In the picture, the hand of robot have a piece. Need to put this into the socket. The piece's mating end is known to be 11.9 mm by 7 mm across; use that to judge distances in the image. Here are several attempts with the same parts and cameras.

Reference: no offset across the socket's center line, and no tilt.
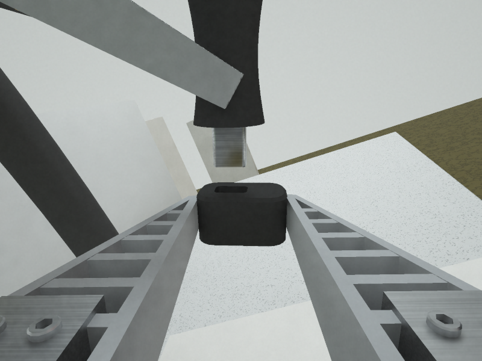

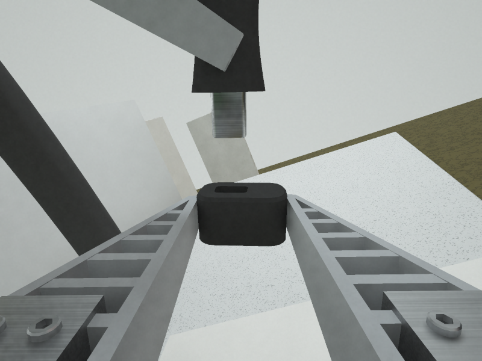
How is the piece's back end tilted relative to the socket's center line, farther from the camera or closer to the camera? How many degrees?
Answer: 0 degrees

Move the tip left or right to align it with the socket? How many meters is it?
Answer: Left, 0.0001 m

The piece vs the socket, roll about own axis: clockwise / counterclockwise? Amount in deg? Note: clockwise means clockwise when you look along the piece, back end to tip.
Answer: 0 degrees

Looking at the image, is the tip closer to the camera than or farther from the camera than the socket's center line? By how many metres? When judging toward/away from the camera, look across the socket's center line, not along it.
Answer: 0.0000 m

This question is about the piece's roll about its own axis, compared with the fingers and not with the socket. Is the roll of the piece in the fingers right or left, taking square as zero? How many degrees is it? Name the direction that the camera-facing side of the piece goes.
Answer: 0 degrees

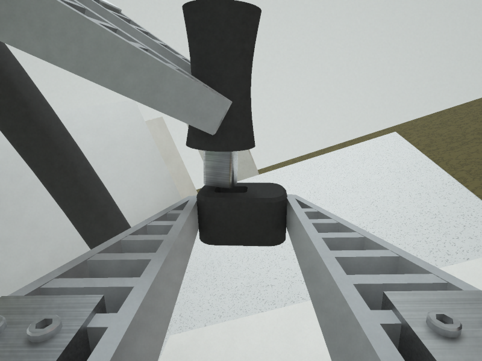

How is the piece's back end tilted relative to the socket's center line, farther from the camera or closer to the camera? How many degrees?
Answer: 0 degrees

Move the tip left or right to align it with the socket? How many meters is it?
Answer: Right, 0.0040 m

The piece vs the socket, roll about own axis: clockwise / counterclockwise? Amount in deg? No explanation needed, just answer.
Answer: Clockwise, 13 degrees

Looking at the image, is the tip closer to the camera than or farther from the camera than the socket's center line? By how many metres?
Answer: Farther, 0.0008 m

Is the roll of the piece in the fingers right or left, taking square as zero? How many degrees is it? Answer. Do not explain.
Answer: Left, 8 degrees

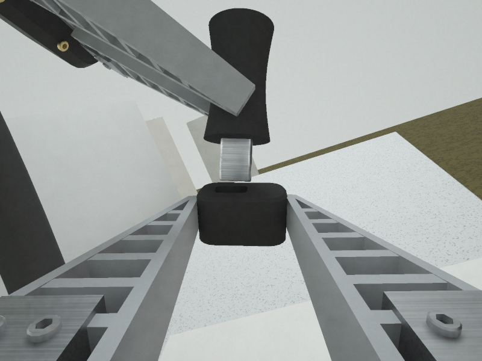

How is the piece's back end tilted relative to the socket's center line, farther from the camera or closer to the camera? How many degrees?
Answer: Farther, 21 degrees

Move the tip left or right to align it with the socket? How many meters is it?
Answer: Left, 0.0017 m

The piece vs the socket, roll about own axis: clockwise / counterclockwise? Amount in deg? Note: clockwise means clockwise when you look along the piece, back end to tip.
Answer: Counterclockwise, 2 degrees

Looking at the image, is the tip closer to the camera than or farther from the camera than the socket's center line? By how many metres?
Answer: Closer, 0.0004 m

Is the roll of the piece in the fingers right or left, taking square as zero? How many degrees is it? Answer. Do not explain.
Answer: 0 degrees

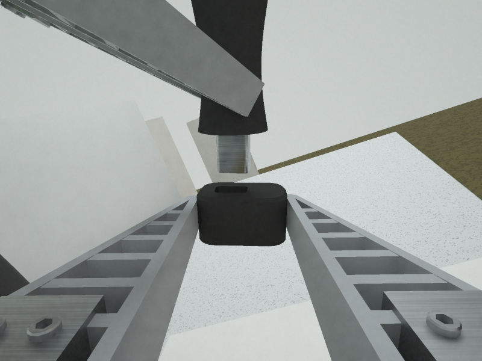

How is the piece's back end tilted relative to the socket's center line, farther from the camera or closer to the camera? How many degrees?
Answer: 0 degrees

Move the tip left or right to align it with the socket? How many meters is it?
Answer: Left, 0.0013 m

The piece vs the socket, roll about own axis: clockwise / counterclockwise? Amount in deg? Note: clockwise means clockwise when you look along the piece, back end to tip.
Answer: Clockwise, 8 degrees

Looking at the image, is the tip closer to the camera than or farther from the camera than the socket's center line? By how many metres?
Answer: Farther, 0.0015 m

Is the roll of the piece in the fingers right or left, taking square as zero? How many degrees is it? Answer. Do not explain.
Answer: Left, 29 degrees

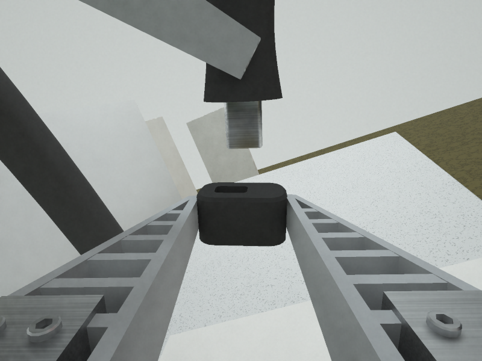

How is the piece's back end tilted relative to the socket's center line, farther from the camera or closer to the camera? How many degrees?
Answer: Closer, 1 degree

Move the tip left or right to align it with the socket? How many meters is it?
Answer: Left, 0.0053 m

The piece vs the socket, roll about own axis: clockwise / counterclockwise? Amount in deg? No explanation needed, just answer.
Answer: 0 degrees

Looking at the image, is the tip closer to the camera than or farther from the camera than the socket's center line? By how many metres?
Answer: Closer, 0.0074 m

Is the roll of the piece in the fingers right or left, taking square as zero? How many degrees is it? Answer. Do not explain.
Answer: 0 degrees

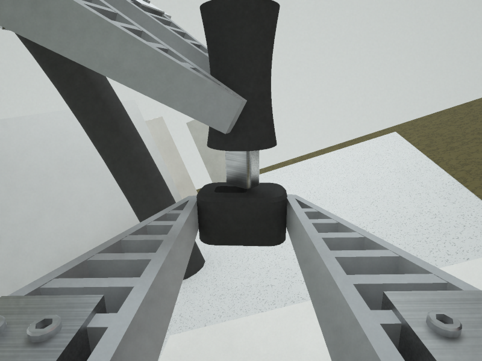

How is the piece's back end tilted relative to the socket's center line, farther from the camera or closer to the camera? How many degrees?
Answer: 0 degrees

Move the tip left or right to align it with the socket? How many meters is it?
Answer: Left, 0.0043 m

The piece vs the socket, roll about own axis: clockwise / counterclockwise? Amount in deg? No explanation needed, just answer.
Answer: Clockwise, 35 degrees

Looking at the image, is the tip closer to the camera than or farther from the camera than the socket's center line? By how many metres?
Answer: Closer, 0.0003 m

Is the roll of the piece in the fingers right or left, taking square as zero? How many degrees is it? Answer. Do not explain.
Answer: Left, 18 degrees

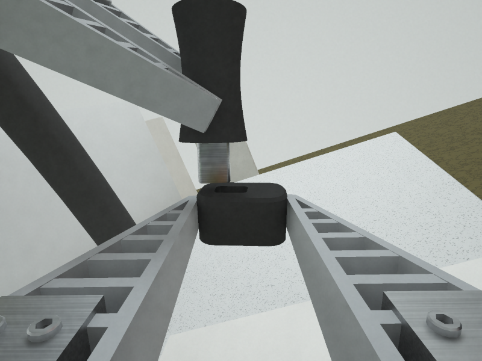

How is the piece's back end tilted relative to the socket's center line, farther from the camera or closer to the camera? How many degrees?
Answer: Farther, 6 degrees

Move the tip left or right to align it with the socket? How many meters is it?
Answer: Right, 0.0062 m

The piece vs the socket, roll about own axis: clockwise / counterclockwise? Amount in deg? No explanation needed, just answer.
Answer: Counterclockwise, 9 degrees

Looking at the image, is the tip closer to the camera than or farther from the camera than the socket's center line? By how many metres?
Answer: Farther, 0.0011 m

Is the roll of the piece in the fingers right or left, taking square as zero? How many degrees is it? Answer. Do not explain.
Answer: Right, 13 degrees
